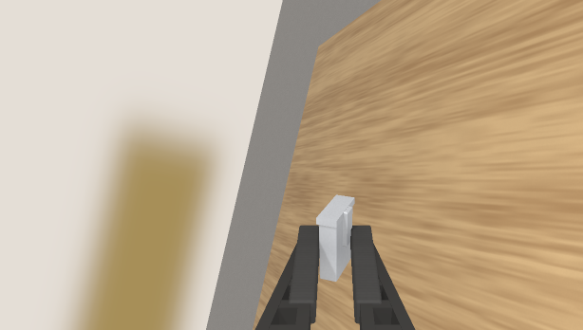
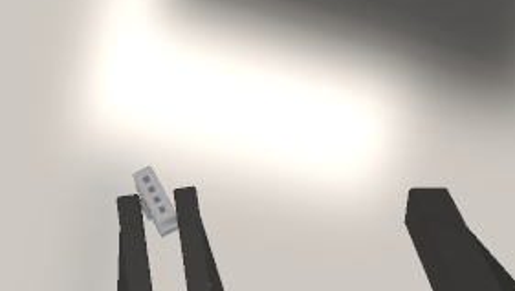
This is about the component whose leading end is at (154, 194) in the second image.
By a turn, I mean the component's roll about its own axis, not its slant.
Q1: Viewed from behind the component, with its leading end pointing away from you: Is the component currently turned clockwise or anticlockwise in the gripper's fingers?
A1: Clockwise

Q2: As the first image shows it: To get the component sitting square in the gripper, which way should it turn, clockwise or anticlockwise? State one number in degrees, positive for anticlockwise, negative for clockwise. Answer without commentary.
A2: 20

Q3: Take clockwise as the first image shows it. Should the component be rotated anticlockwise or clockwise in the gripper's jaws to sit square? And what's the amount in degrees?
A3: Anticlockwise, 20°
